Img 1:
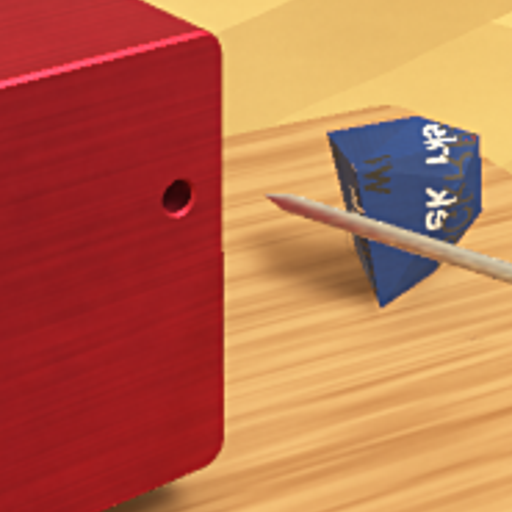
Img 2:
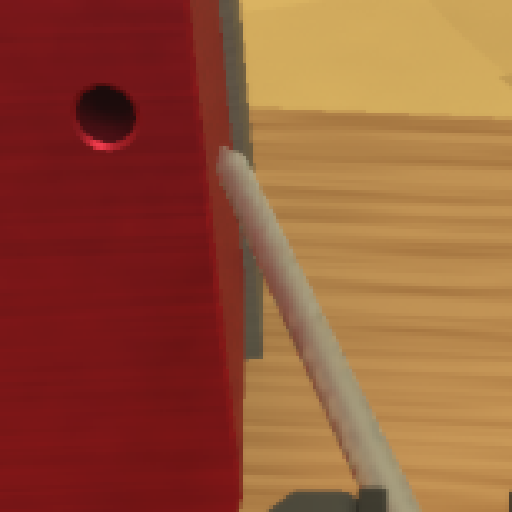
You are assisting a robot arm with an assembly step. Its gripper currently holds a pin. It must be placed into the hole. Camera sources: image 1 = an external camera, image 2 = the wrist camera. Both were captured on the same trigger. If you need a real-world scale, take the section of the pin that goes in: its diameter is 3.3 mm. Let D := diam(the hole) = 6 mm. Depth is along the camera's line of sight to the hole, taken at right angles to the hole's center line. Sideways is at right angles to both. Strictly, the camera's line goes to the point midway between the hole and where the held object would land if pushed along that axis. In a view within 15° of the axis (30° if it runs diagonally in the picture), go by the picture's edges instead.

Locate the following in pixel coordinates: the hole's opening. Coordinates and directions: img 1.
(179, 197)

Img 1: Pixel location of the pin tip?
(265, 195)

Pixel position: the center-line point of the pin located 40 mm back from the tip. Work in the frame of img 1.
(459, 257)

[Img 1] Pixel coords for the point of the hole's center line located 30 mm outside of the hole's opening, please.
(293, 260)

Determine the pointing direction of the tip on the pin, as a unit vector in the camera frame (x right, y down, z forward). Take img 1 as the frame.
[-0.85, -0.26, 0.45]

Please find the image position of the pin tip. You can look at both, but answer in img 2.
(223, 148)

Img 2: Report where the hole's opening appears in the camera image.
(105, 117)

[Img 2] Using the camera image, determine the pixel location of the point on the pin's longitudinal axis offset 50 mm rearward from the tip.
(351, 419)

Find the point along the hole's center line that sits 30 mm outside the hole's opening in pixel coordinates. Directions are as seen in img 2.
(77, 262)

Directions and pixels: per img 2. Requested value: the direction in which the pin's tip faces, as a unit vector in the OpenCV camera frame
[-0.29, -0.62, 0.73]

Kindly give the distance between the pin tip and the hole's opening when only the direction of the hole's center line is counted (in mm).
7.9 mm

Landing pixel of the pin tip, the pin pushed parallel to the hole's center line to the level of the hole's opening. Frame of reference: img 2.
(224, 114)

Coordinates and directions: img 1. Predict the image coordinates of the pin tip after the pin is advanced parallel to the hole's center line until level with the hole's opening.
(236, 180)

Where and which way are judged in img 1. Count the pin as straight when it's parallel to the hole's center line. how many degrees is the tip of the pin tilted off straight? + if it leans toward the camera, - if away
+9°

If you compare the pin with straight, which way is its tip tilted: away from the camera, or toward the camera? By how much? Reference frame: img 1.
Toward the camera, 9 degrees

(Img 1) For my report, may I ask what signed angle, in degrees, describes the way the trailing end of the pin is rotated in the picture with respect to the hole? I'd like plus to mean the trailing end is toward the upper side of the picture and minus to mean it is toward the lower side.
+8°

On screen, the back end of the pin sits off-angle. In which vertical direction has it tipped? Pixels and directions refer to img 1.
Up

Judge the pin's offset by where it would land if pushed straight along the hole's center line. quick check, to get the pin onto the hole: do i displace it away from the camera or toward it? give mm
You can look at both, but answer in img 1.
toward the camera, 9.7 mm

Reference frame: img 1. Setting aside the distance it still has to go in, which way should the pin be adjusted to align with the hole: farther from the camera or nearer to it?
Nearer
